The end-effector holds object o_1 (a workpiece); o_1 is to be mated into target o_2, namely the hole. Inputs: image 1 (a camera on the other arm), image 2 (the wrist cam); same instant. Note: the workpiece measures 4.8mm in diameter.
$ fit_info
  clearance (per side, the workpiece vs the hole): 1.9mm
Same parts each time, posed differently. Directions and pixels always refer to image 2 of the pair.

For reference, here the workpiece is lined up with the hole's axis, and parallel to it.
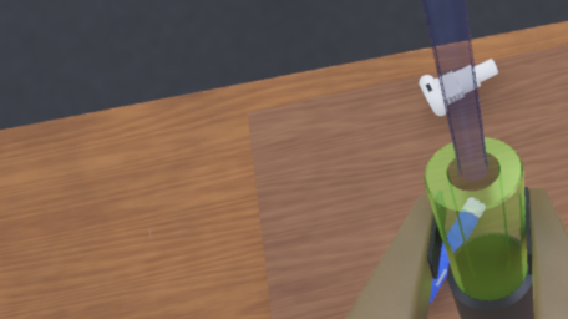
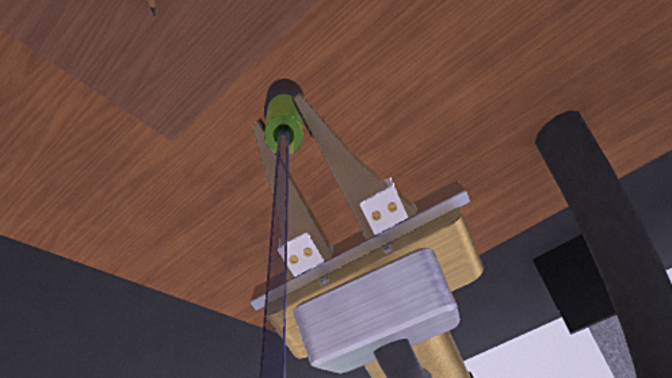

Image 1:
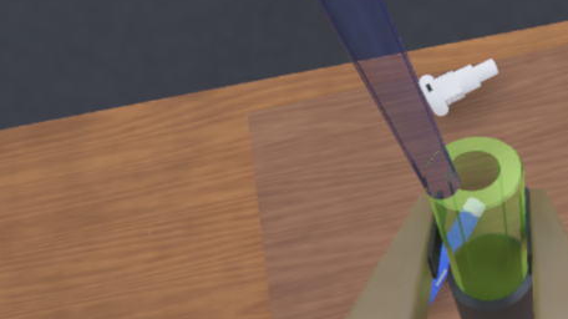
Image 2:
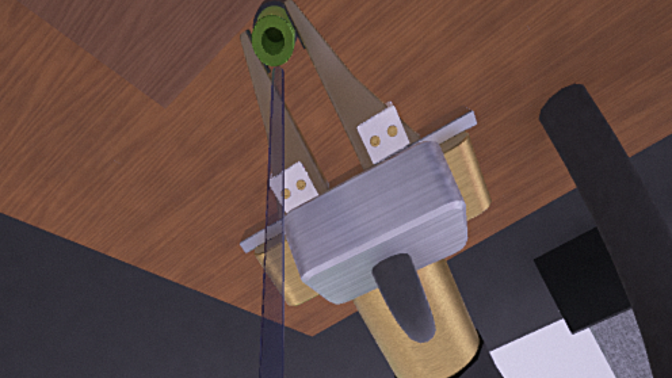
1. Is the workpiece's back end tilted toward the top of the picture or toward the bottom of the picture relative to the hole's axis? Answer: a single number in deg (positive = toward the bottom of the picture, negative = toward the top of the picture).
+9

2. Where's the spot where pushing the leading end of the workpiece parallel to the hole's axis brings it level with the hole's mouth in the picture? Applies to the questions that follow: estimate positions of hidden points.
x=278, y=69

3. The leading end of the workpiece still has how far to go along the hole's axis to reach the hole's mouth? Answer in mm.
7.0 mm

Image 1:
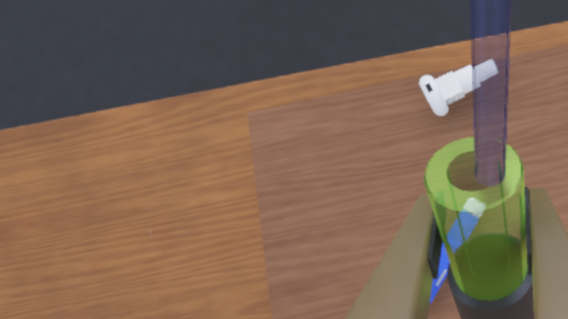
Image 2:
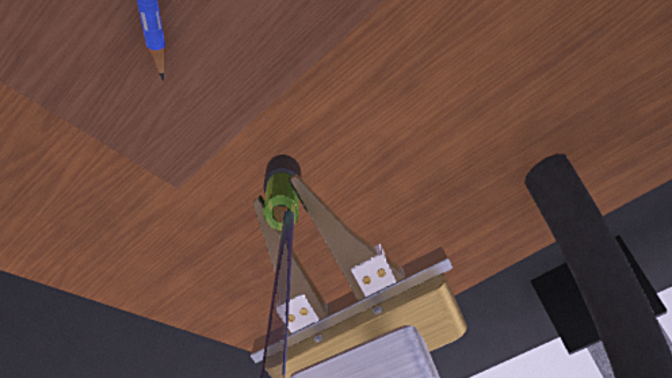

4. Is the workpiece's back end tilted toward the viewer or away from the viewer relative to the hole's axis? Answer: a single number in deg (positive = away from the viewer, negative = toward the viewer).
-11

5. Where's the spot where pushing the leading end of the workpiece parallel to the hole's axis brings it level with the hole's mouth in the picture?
x=289, y=214

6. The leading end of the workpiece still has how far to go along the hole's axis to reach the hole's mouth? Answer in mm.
0.9 mm

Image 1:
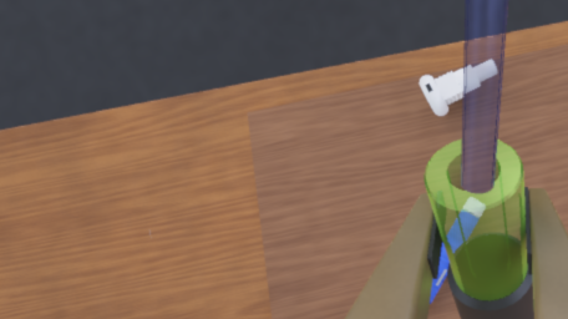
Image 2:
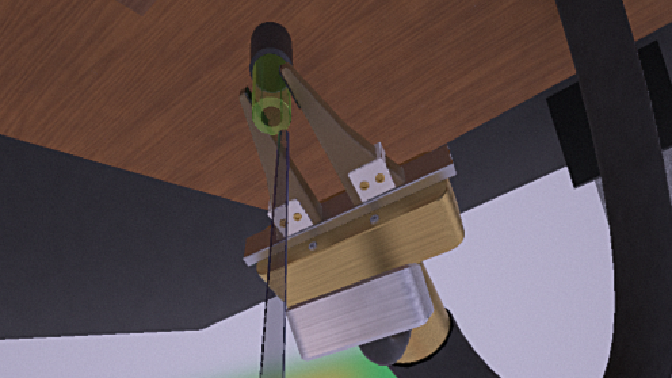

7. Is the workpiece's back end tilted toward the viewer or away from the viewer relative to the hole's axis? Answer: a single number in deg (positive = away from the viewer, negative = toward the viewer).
-18

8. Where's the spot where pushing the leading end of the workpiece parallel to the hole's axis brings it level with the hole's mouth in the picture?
x=283, y=128

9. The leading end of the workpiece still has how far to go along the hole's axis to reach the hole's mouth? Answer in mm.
4.5 mm
